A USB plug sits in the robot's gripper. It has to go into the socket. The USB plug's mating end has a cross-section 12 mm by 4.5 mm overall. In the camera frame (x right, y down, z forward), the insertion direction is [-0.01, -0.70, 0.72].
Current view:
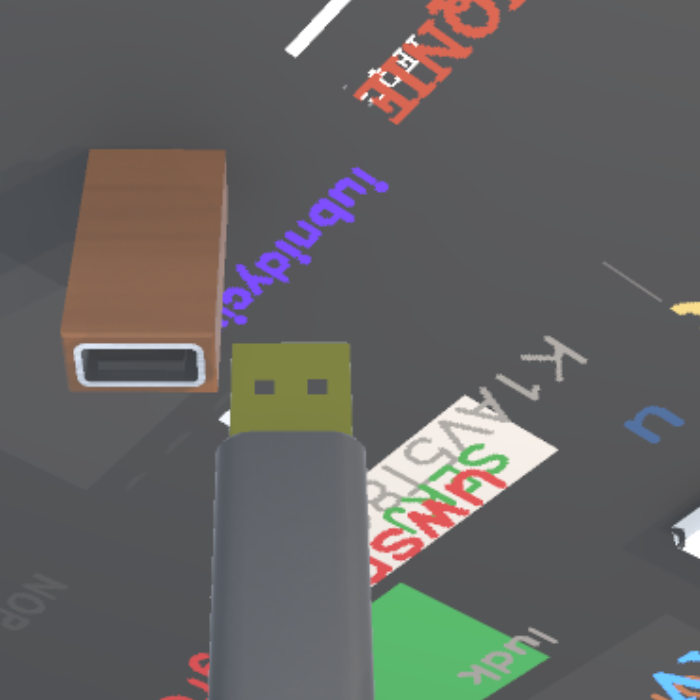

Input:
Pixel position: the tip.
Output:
[291, 354]
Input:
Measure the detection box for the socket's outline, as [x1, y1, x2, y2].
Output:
[80, 348, 198, 381]
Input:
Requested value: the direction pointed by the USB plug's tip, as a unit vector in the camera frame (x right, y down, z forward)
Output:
[-0.01, -0.80, 0.60]
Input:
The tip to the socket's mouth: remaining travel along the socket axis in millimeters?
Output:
7.8 mm
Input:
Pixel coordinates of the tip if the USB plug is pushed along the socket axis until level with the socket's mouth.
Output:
[291, 302]
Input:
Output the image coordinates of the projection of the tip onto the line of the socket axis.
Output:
[134, 417]
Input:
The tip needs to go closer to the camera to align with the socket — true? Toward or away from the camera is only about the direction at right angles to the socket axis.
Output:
No
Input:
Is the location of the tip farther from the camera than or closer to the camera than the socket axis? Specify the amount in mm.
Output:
Closer, 10.8 mm
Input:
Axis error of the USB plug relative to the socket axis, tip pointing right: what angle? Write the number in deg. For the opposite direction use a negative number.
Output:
-1
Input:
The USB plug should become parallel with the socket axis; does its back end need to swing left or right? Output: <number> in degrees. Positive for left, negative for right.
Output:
1
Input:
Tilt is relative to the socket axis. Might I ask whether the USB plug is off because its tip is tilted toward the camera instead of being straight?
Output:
Yes
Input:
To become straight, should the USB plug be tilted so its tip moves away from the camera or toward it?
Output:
It should be tilted so its tip moves away from the camera.
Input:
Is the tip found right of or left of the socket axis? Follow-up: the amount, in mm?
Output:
Right, 16.0 mm
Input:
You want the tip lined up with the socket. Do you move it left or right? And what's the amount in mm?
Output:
Left, 16.0 mm
